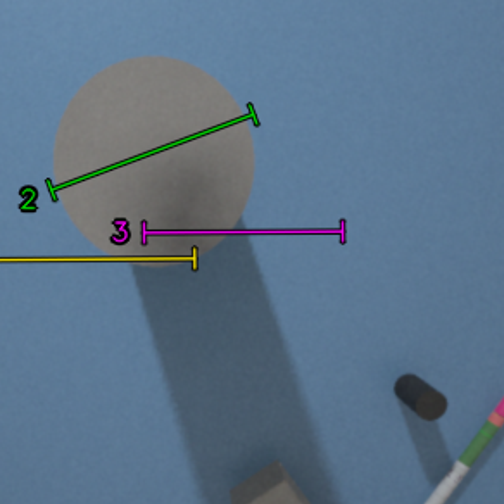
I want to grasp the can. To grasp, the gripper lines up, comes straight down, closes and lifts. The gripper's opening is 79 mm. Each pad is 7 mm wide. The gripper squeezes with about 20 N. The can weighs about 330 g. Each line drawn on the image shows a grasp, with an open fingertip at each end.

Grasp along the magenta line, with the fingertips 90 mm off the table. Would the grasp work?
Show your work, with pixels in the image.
Open fingertips: (144, 232) and (342, 231)
Way in: a finger hits the can at (132, 243).
Answer: No
